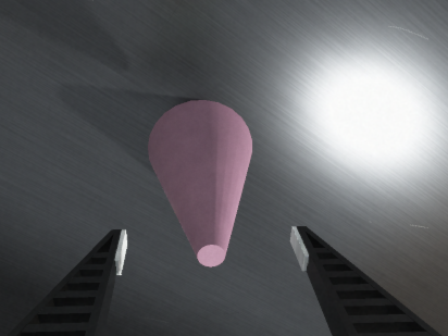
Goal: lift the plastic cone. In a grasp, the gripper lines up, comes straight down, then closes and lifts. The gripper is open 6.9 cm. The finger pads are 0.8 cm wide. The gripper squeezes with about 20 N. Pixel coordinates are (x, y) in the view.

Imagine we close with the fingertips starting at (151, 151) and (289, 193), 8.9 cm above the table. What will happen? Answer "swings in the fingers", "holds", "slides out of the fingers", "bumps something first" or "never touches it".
never touches it
